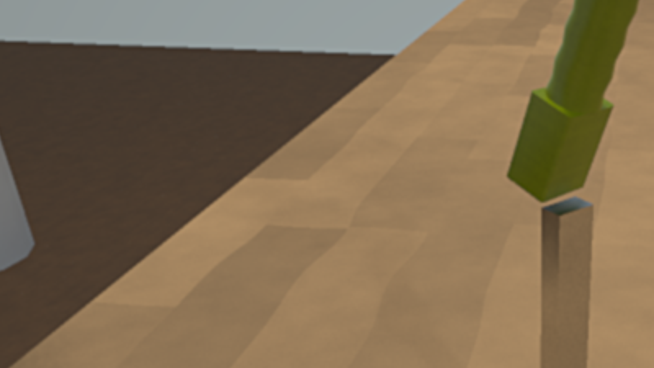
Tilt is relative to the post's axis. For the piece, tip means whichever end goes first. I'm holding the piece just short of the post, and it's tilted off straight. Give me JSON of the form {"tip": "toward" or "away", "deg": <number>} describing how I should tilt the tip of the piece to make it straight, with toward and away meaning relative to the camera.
{"tip": "toward", "deg": 9}

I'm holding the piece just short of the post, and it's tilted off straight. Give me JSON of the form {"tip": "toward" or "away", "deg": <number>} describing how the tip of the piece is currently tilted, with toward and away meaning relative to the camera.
{"tip": "away", "deg": 9}

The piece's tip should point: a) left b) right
b

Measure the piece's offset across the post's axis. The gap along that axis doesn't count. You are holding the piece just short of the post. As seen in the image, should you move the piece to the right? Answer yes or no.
Yes

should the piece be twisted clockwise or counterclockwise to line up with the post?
clockwise

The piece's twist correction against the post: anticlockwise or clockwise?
The twist correction is clockwise.

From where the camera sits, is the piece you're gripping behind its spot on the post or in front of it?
Behind

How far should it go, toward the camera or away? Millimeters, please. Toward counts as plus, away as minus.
+4 mm
